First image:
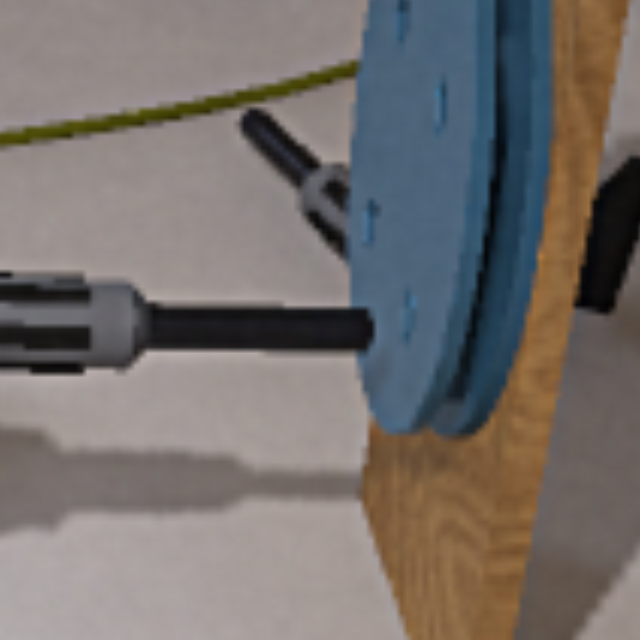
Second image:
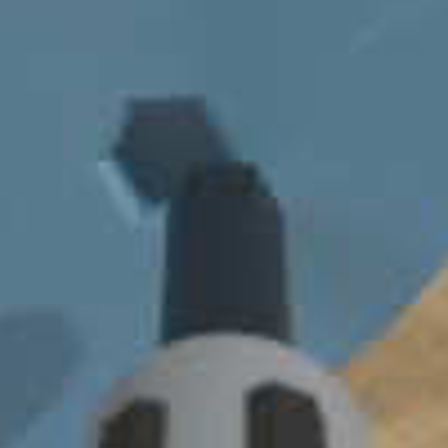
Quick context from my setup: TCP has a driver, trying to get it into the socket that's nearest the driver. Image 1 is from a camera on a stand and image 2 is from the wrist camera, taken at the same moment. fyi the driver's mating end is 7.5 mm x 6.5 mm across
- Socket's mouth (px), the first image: [407, 317]
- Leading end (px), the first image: [368, 331]
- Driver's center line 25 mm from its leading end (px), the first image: [219, 327]
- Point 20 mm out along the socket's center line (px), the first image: [287, 312]
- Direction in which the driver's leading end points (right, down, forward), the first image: [1.00, 0.01, 0.08]
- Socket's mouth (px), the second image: [168, 164]
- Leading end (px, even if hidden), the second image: [224, 211]
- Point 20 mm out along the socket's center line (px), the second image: [150, 268]
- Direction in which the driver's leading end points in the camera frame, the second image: [-0.01, -0.54, 0.84]
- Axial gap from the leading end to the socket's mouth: 7 mm
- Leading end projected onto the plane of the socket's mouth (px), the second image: [228, 177]
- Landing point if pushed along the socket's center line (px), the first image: [410, 332]
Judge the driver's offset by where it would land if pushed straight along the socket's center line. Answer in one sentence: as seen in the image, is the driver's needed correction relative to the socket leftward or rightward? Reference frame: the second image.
Its needed correction is leftward.
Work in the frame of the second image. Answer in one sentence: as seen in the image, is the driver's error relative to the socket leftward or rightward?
Its error is rightward.
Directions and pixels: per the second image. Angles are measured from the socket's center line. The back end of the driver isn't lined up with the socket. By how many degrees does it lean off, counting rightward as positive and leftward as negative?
+2.1°
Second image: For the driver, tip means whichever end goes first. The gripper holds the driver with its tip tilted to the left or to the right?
The tip is tilted to the left.
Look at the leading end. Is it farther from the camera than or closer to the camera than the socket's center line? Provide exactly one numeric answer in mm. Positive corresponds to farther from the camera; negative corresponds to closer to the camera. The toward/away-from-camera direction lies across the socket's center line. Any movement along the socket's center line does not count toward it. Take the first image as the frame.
-3
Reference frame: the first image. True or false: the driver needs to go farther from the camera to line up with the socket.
True
